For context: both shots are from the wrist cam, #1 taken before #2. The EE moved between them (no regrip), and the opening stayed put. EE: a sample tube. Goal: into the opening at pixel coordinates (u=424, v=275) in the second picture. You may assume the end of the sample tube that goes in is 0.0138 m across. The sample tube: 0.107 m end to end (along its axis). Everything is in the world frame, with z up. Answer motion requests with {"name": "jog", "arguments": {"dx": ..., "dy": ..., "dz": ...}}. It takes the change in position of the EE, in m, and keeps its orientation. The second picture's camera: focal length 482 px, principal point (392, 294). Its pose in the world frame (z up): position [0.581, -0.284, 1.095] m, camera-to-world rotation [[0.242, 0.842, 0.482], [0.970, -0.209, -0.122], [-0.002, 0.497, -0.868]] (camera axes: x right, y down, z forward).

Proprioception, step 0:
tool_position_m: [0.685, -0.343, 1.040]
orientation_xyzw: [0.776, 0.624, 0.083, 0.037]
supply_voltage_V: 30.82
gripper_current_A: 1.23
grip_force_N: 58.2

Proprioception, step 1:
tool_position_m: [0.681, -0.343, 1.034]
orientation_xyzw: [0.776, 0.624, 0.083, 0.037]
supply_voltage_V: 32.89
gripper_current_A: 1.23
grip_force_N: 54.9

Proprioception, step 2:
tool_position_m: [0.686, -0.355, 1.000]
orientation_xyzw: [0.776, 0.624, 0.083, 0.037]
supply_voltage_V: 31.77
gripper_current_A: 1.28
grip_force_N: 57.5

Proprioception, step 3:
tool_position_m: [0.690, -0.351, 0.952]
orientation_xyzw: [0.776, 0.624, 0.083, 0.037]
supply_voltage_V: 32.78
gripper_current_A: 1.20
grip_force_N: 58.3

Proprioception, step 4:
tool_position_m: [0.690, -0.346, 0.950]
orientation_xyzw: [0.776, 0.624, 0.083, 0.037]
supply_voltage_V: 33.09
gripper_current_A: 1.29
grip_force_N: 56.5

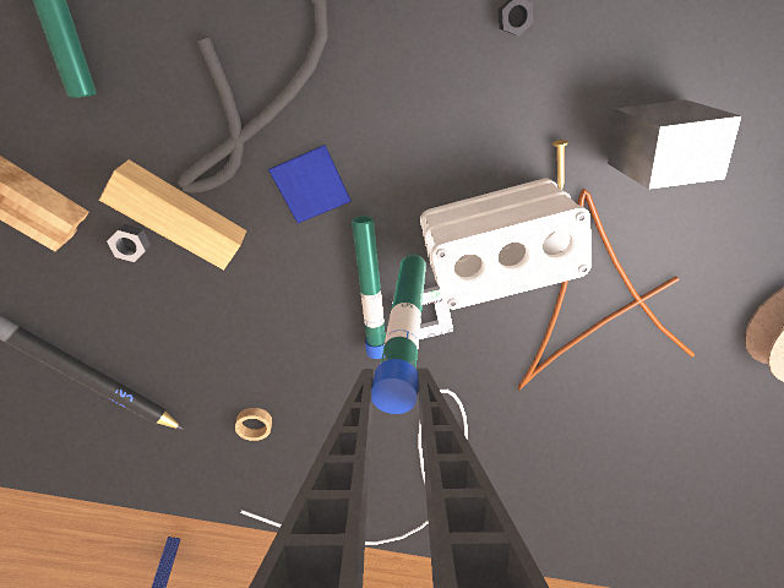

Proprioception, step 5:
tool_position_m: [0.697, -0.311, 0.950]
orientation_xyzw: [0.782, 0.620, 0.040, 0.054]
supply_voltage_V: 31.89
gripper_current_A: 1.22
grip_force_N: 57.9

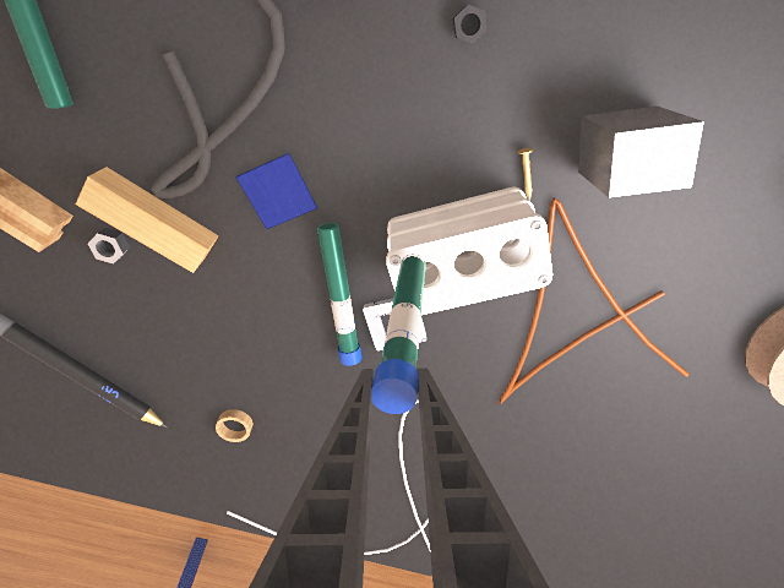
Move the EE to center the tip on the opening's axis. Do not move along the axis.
{"name": "jog", "arguments": {"dx": 0.013, "dy": 0.004, "dz": 0.000}}

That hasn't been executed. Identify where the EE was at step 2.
[0.686, -0.355, 1.000]

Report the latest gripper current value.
1.22 A
